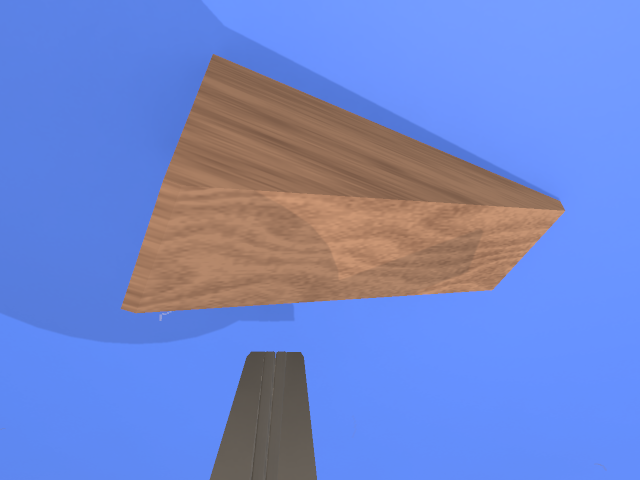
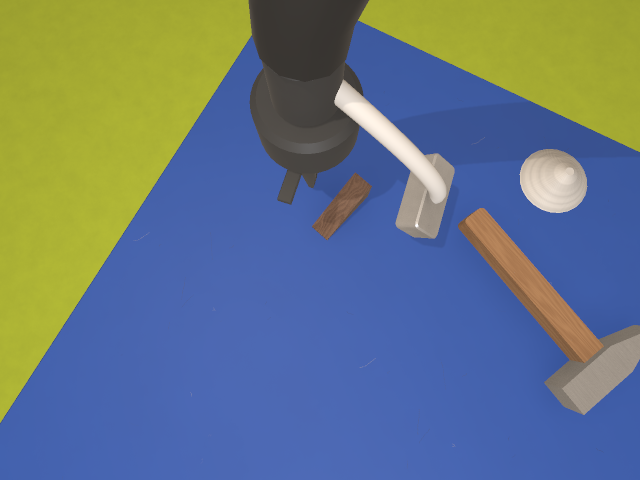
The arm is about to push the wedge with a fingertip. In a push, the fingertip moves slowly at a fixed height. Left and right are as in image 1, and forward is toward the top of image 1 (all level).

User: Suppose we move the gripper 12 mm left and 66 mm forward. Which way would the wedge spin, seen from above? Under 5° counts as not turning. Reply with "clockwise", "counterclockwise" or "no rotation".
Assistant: clockwise

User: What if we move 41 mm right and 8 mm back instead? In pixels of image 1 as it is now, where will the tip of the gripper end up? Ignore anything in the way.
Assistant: (462, 382)

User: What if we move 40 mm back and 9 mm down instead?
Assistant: (286, 424)
